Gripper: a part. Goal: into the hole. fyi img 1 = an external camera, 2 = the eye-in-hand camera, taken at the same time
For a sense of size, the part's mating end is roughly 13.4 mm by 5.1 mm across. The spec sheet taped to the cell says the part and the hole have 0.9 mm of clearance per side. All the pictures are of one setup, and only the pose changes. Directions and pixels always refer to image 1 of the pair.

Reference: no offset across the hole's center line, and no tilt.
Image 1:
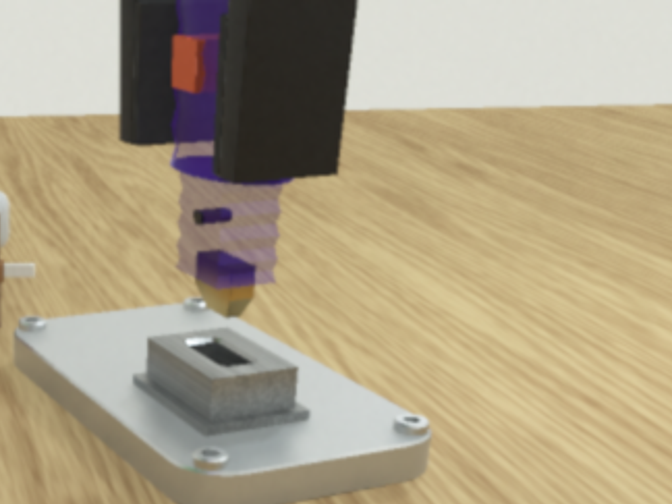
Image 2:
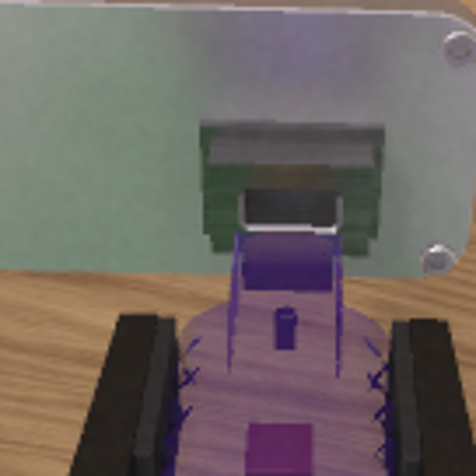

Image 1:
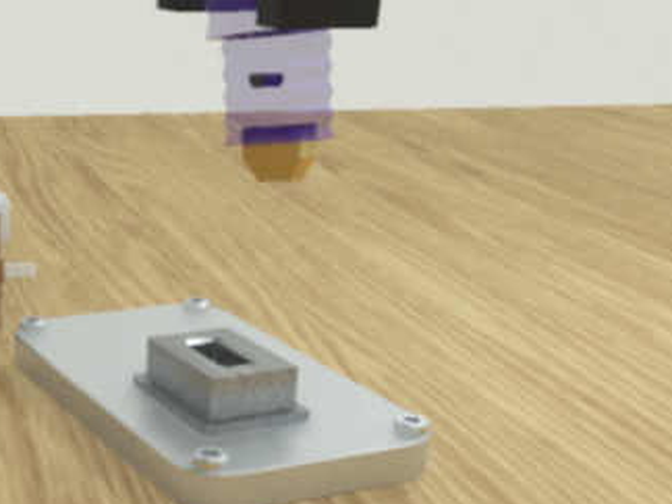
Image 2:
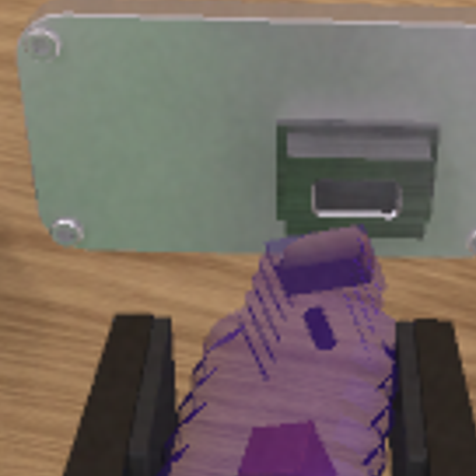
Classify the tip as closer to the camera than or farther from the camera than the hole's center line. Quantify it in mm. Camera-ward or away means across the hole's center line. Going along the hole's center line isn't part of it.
Farther, 10.9 mm
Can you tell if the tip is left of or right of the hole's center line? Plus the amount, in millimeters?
Right, 8.9 mm
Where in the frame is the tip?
[279, 181]
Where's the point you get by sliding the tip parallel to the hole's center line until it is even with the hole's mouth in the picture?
[268, 336]

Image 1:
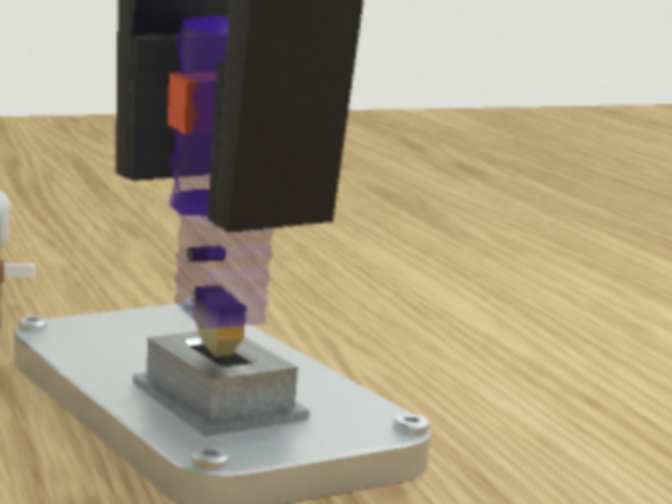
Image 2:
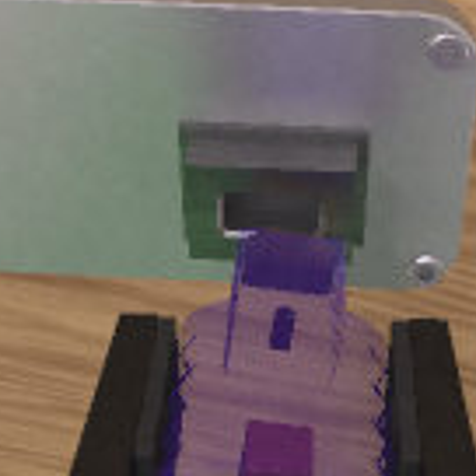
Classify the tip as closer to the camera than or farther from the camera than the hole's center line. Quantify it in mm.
Closer, 4.1 mm
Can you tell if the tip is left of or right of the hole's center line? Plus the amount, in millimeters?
Left, 0.8 mm
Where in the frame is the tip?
[216, 348]
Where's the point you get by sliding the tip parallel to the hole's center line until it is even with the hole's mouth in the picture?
[215, 358]

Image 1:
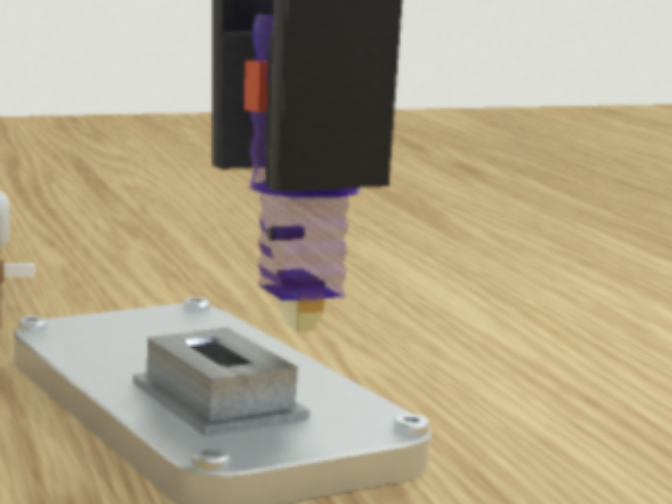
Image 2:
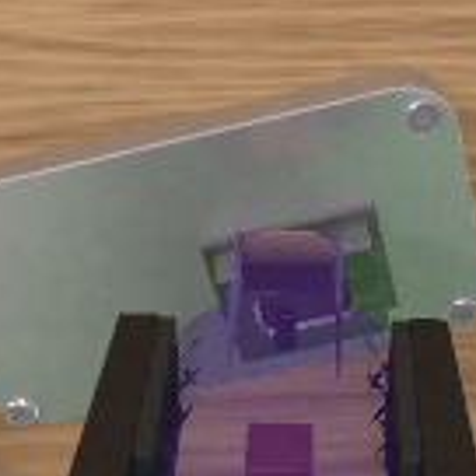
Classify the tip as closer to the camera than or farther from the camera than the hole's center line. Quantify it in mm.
Farther, 7.7 mm
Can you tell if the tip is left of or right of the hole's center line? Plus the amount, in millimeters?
Right, 14.4 mm
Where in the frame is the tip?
[299, 327]
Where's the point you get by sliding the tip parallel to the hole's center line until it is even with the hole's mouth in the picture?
[297, 343]

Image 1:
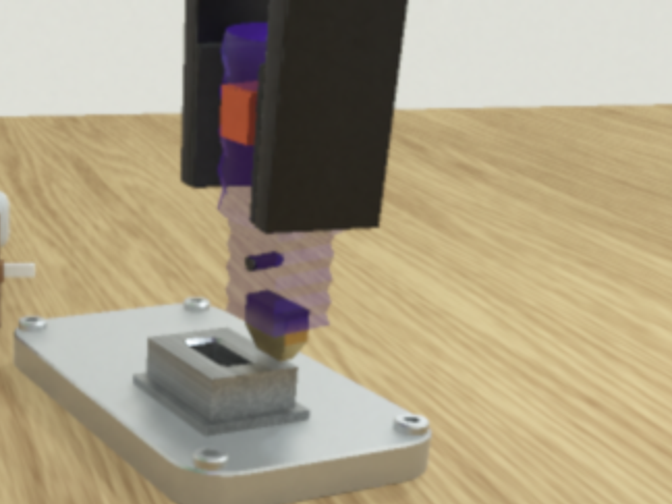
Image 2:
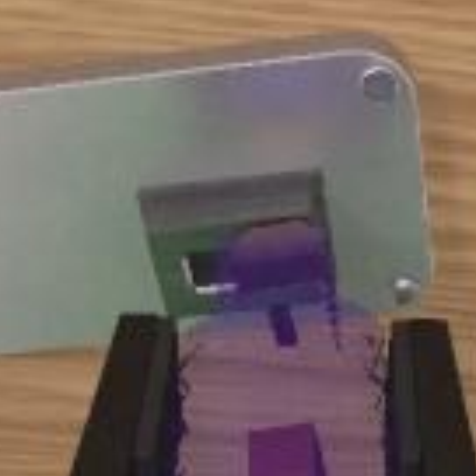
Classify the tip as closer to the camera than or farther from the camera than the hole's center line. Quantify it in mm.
Closer, 3.1 mm
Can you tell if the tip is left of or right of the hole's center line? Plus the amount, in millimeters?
Right, 10.0 mm
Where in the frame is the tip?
[274, 353]
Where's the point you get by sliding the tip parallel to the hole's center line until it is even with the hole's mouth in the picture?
[274, 359]

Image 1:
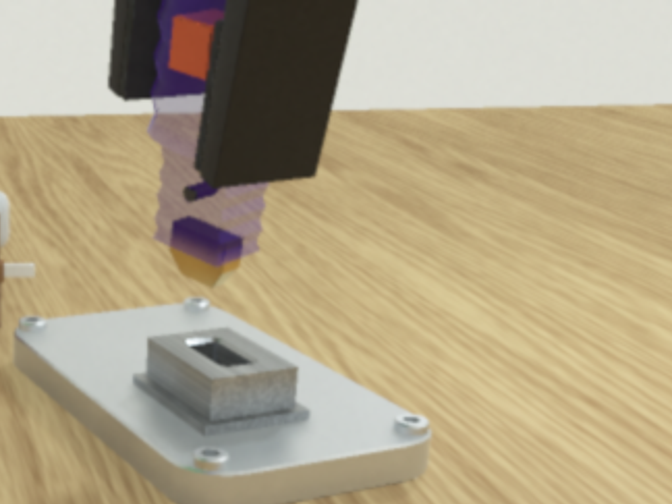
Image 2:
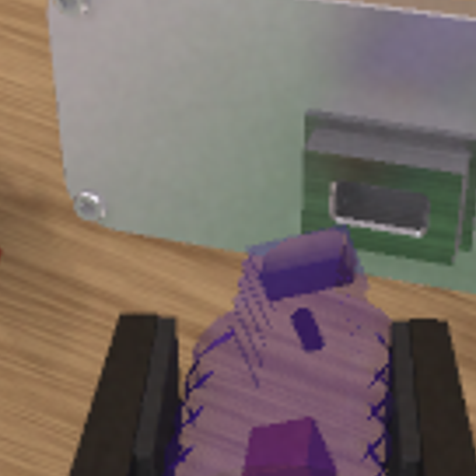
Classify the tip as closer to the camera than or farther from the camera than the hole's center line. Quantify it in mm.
Farther, 6.7 mm
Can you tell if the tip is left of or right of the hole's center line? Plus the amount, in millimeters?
Left, 4.2 mm
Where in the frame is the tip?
[201, 279]
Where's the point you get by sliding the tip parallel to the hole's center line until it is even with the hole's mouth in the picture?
[198, 339]
